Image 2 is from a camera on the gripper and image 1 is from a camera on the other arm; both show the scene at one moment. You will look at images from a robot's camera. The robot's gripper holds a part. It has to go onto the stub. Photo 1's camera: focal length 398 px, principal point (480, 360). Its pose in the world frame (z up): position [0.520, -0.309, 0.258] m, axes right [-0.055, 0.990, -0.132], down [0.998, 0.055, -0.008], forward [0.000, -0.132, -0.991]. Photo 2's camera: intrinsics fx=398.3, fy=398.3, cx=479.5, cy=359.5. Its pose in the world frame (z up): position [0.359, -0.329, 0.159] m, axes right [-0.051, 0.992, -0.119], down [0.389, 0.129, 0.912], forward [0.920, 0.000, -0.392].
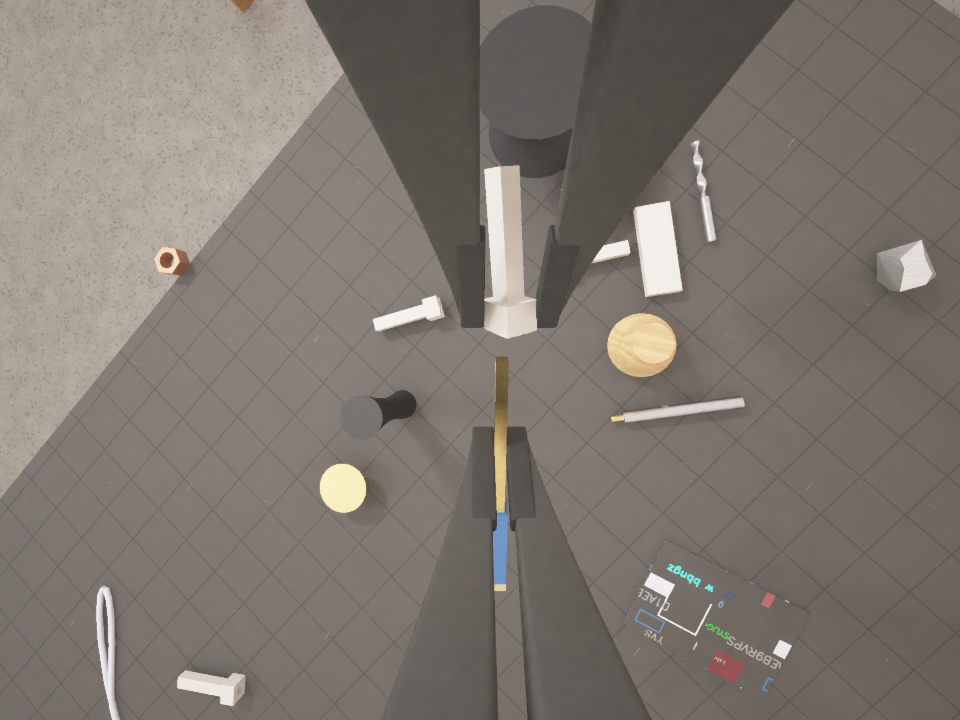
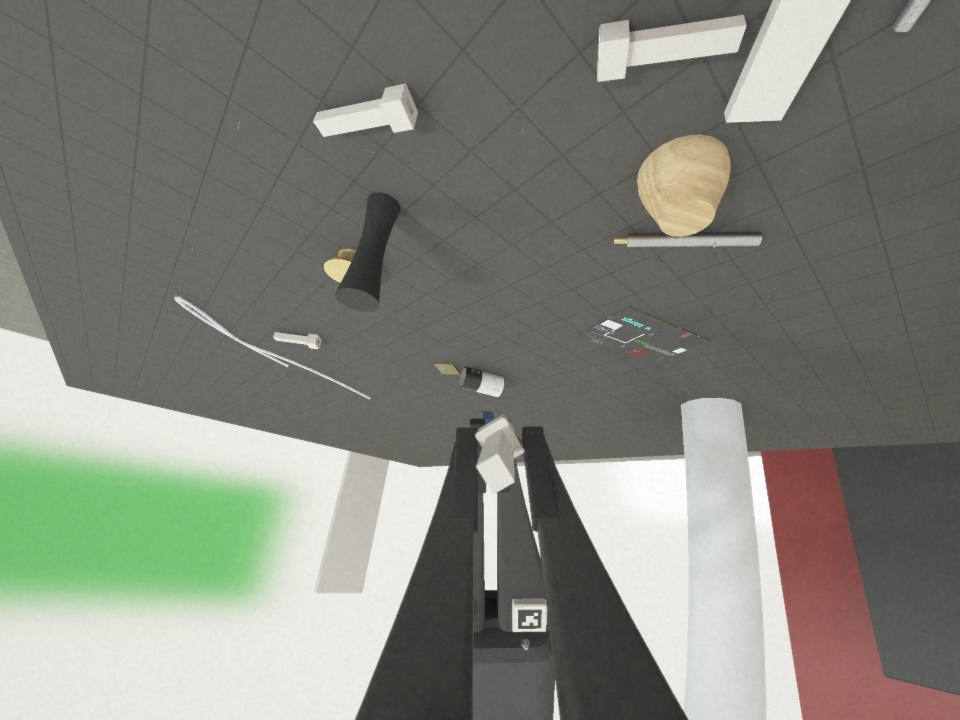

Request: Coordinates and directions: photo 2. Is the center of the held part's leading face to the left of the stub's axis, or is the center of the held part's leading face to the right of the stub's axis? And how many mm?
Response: 2.9 mm right
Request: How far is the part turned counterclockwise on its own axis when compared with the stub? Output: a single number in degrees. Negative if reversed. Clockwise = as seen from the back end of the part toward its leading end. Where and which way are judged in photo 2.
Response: 31
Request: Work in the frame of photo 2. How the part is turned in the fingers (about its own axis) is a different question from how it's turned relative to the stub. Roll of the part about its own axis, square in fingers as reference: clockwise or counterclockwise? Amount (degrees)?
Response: 31 degrees counterclockwise
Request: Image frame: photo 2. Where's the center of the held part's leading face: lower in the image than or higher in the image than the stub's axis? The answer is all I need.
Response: higher
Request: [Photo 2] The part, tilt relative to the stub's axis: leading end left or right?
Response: right
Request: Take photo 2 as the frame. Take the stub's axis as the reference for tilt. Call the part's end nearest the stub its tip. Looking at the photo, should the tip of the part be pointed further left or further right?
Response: It should be pointed further left.
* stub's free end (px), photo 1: (501, 360)
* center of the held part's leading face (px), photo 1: (510, 329)
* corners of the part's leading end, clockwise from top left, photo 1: (483, 328), (513, 321), (538, 330), (506, 339)
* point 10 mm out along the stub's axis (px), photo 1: (502, 330)
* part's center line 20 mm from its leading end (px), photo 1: (507, 269)
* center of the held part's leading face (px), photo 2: (500, 437)
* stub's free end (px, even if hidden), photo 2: (492, 451)
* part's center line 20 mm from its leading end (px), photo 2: (498, 449)
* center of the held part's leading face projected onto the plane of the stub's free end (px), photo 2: (499, 433)
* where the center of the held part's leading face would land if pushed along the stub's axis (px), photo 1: (509, 352)
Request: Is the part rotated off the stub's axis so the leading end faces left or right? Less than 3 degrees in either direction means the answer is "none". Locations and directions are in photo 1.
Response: right
